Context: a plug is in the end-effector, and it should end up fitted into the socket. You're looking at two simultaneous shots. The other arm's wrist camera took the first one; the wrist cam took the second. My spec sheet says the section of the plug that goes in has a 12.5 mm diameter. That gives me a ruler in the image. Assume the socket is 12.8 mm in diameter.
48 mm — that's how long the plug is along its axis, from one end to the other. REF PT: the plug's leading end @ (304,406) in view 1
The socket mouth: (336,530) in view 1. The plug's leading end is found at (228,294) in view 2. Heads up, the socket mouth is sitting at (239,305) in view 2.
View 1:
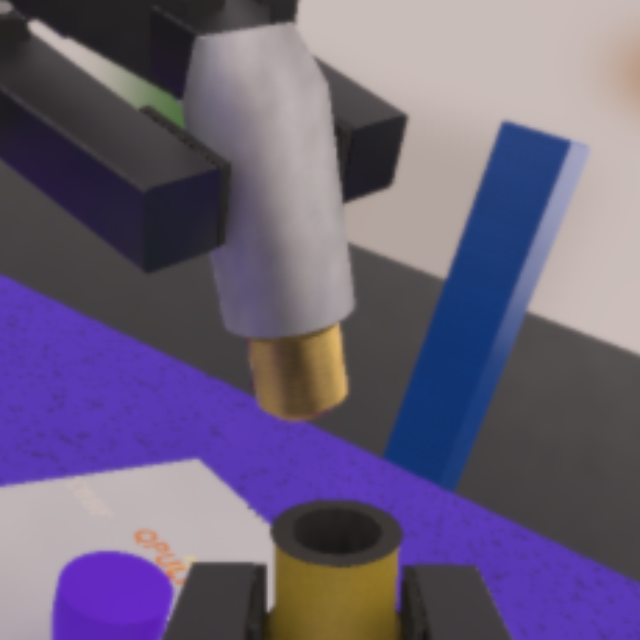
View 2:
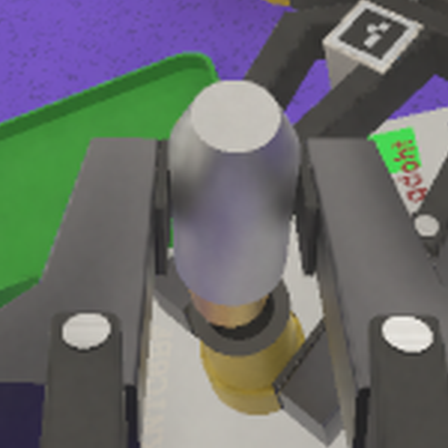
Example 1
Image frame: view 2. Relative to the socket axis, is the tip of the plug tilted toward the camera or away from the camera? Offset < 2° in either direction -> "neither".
away
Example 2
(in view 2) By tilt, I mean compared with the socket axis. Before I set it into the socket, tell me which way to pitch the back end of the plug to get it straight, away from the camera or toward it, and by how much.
Away from the camera by 4°
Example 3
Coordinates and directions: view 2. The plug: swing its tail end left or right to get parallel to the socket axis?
left
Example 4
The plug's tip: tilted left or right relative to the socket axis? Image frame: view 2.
left
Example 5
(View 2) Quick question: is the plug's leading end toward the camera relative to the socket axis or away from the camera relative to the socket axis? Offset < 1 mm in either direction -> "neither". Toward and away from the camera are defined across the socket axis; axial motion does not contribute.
toward
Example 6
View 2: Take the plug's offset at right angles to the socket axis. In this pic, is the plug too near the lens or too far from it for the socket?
Too near
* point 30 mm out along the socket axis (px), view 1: (341,323)
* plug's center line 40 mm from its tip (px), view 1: (255,103)
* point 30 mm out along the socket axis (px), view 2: (211,215)
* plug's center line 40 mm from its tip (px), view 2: (233,151)
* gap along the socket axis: 16.9 mm
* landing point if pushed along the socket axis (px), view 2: (243,340)
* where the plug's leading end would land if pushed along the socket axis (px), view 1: (303,514)
